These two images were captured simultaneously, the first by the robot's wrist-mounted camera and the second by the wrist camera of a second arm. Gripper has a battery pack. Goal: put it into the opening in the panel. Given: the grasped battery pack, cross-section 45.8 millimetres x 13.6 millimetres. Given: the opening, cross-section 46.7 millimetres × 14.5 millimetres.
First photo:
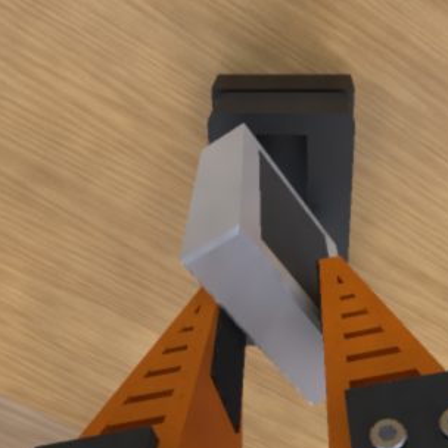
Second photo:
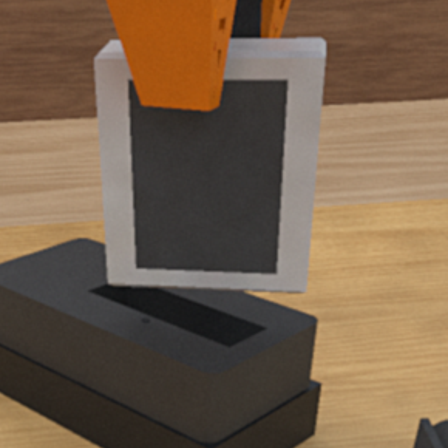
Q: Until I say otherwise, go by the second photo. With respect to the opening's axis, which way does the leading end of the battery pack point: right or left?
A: right
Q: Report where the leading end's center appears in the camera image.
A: [208, 278]
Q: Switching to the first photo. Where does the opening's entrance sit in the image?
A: [282, 206]
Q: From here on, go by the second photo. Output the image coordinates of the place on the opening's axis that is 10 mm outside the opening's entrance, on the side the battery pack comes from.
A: [174, 270]
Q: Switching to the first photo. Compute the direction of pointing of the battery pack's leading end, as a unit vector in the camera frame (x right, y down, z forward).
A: [-0.04, -0.41, 0.91]
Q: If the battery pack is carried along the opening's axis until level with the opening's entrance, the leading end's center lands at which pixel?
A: [272, 181]
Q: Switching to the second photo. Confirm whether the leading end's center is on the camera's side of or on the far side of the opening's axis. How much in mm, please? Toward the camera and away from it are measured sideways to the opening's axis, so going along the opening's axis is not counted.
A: camera's side, 3 mm
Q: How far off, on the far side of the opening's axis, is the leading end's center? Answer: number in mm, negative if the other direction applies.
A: -3
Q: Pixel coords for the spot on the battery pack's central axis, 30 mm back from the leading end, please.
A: [209, 152]
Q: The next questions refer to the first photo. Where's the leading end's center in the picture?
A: [271, 197]
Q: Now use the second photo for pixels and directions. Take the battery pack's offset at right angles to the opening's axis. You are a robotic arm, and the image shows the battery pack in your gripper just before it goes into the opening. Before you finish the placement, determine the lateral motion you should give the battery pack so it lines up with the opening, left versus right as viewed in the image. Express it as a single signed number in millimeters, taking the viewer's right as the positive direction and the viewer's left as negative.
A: -8 mm
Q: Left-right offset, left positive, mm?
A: -8 mm
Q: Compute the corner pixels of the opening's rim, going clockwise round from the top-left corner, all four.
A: [87, 291], [126, 276], [268, 328], [229, 347]
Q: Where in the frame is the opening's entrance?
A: [173, 308]
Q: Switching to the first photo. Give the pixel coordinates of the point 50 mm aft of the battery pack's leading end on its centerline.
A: [278, 320]
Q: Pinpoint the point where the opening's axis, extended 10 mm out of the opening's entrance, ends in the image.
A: [281, 224]
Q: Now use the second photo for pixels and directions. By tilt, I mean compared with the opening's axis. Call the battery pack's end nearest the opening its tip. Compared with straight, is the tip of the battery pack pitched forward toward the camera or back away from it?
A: The tip is pitched back away from the camera.
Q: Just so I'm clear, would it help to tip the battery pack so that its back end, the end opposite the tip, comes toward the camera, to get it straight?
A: No
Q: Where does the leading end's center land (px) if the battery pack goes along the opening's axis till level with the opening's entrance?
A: [206, 315]
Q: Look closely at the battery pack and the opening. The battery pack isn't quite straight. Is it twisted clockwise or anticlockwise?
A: anticlockwise
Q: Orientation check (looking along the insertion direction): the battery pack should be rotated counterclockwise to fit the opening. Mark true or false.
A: False
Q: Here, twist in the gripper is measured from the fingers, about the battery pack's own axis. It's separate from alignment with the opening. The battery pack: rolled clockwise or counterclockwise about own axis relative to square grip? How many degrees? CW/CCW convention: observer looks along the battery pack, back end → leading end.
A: counterclockwise, 19°
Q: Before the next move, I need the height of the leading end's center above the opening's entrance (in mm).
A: 9 mm
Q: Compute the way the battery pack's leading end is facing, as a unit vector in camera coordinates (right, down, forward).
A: [0.05, 0.82, 0.58]
